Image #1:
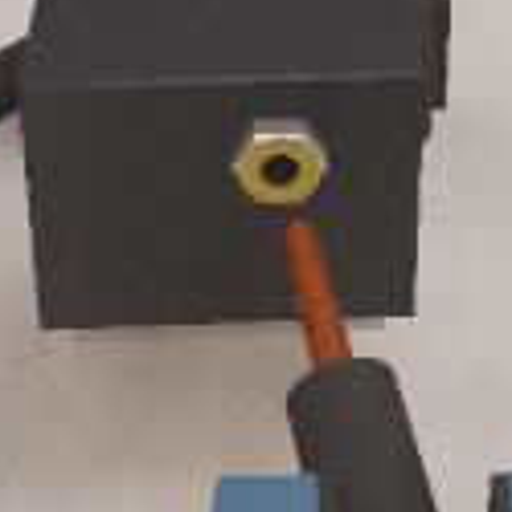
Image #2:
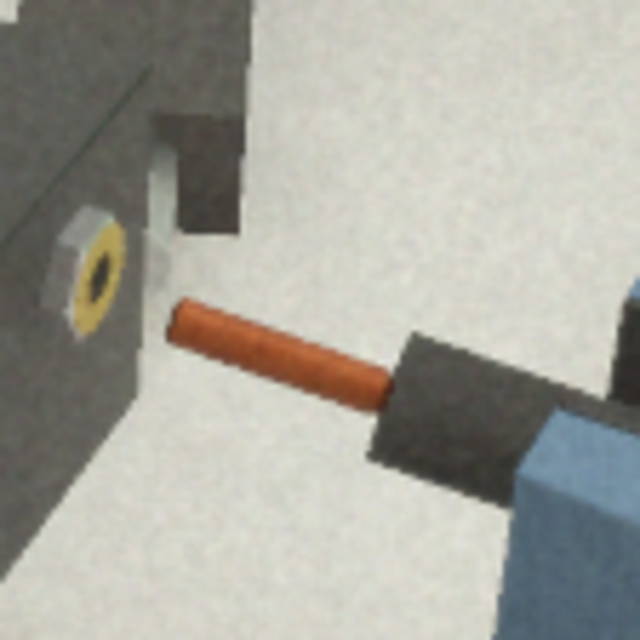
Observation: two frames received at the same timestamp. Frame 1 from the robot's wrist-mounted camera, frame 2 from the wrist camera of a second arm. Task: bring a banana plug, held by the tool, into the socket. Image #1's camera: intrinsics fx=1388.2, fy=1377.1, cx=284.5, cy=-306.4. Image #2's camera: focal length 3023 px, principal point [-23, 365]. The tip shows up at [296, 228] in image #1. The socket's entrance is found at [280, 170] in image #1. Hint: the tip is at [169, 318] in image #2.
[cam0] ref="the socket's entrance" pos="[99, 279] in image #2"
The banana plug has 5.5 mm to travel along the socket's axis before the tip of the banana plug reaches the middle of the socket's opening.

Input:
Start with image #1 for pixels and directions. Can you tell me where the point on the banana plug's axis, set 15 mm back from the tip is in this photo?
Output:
[332, 361]
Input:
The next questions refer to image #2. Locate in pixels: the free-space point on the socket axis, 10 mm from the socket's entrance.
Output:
[217, 315]
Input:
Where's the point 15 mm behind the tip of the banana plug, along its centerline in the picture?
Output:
[351, 382]
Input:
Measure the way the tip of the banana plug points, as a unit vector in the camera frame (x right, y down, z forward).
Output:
[-0.94, -0.33, 0.08]
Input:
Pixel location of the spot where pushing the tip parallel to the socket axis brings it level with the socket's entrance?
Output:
[106, 298]
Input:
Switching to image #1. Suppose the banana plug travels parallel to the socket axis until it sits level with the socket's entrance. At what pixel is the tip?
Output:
[293, 191]
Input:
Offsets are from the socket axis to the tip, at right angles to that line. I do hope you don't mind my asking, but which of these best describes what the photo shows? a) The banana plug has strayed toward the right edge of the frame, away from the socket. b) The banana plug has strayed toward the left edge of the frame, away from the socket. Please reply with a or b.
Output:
a
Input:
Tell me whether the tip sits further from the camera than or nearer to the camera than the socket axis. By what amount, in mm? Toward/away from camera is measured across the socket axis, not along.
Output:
3 mm further
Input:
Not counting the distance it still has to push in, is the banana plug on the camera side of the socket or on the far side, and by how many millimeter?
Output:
On the far side, 3 mm.
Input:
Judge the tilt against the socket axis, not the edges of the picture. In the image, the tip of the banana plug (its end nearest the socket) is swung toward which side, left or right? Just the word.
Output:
left
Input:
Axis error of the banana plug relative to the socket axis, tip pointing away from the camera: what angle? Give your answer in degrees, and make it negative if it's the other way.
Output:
-12
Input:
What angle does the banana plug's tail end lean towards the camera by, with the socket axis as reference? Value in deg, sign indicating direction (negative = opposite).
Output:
-12
